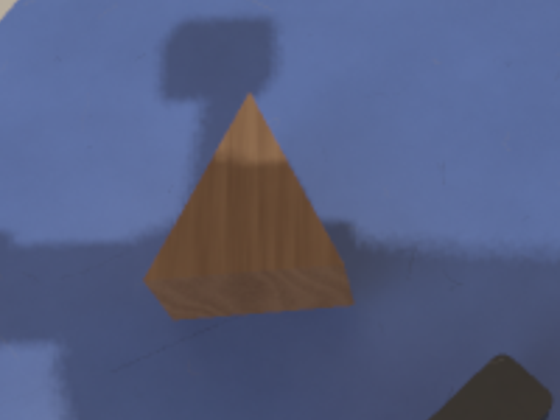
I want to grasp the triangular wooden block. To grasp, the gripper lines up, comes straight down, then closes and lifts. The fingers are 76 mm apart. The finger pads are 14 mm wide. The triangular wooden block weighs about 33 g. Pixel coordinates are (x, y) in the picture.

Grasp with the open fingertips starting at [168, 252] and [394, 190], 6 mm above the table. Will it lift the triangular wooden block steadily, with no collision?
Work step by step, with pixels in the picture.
Way in: clear.
The fingers overlap it by 22 mm from their tips.
Width at the pads: 38 mm
Once gripped, the pads press on it about 25° from head-on.
Weight: about 33 g
Center of mass: [256, 230], 6 mm horizontally from the middle of where it's gripped
The pads can hold that.
Answer: Yes.
